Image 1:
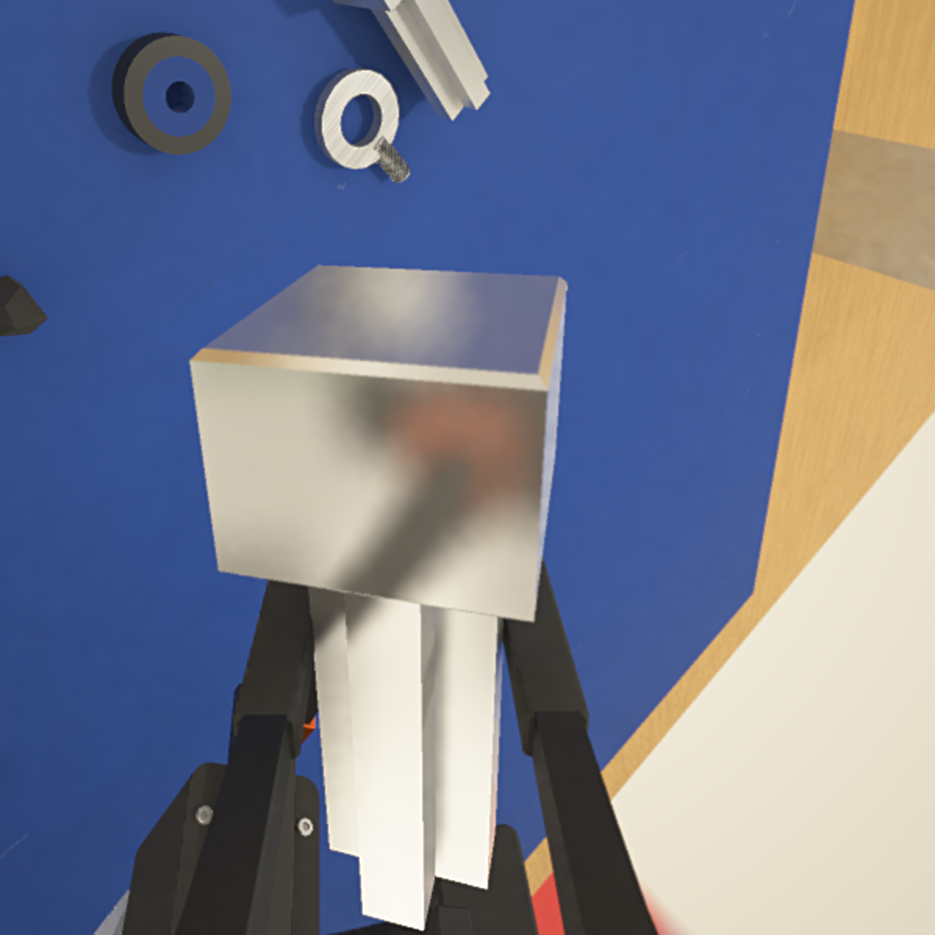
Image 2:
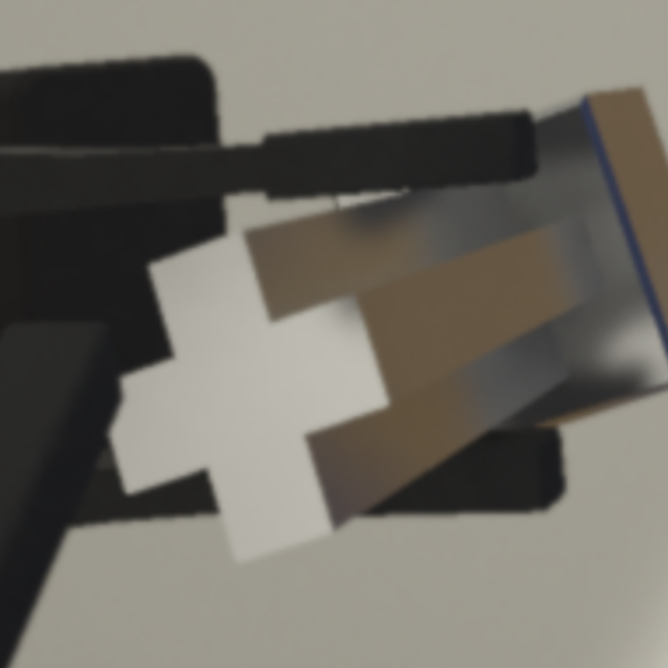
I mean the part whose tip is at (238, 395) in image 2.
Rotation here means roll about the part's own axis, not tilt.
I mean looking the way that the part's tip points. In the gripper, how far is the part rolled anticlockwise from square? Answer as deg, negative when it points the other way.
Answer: -15
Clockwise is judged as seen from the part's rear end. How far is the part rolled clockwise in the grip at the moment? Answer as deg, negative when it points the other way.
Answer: 15
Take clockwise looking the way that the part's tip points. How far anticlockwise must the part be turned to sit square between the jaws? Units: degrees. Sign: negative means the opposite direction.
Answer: 15
